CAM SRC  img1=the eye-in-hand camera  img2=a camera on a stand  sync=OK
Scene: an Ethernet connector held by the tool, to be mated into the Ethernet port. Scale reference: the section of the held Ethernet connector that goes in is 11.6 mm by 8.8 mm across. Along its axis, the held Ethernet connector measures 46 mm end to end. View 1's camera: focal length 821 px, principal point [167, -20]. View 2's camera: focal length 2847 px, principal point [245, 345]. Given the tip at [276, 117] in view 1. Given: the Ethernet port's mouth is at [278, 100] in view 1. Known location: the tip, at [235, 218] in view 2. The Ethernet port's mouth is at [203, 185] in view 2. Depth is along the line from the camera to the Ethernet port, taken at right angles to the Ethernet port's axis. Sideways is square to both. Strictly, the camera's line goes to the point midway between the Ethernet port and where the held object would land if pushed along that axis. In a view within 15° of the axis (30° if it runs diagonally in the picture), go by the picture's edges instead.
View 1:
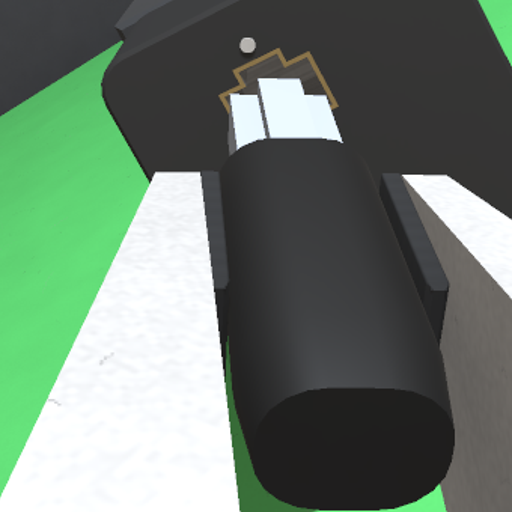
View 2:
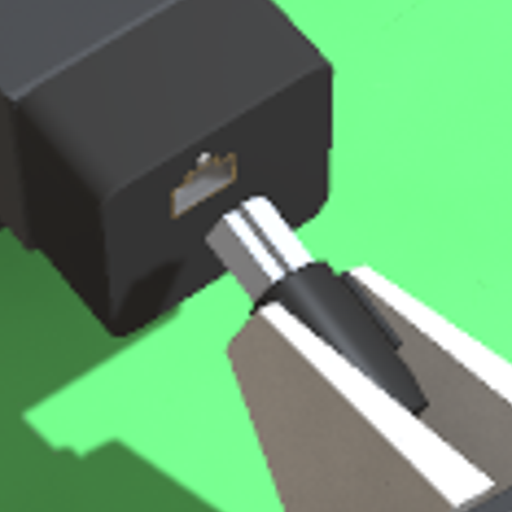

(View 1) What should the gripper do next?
Tilt the Ethernet connector's back end 5° left and 11° toward the camera, pivoting on its tip. Turn it 30° counterclockwise, as seen from its back end. Move the Ethernet connector 1 mm away from the camera. Then guide it straight in.
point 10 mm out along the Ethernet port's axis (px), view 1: [279, 127]
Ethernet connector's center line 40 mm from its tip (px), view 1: [337, 381]
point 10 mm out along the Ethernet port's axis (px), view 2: [237, 224]
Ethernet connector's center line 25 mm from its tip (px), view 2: [321, 330]
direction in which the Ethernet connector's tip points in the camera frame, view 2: [-0.59, -0.78, 0.22]
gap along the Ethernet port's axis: 9 mm
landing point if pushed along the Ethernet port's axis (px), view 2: [203, 182]
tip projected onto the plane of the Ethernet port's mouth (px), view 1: [274, 93]
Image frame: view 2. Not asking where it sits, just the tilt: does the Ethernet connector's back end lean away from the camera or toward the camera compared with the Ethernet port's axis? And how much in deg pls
away, 11°
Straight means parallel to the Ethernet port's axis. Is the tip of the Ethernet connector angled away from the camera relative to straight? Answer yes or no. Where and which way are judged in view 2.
no
